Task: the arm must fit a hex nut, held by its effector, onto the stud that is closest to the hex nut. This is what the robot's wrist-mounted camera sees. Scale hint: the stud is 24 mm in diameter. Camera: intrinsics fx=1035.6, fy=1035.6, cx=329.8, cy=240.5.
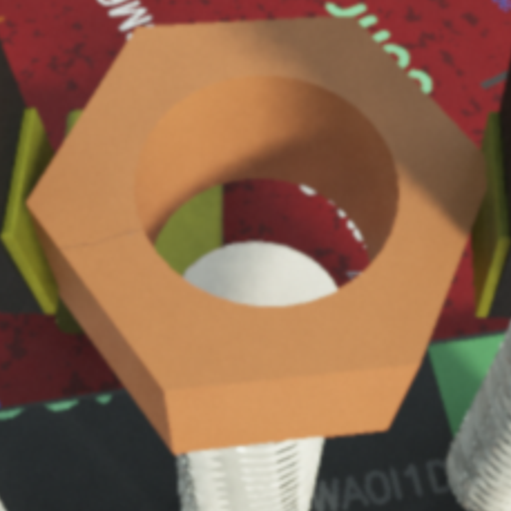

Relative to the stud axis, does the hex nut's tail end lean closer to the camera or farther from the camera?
closer
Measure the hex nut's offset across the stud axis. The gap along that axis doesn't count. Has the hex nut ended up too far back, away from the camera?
No
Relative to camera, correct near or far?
Far
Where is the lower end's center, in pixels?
(261, 274)
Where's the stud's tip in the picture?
(256, 314)
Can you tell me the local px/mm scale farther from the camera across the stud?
6.8
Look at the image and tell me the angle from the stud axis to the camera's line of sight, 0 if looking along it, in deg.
29°
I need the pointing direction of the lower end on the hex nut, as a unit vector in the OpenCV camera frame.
[-0.09, 0.45, 0.89]
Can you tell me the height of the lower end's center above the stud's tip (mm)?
18 mm
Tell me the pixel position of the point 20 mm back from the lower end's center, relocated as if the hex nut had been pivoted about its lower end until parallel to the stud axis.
(267, 167)
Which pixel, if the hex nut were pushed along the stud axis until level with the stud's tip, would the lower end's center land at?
(256, 348)
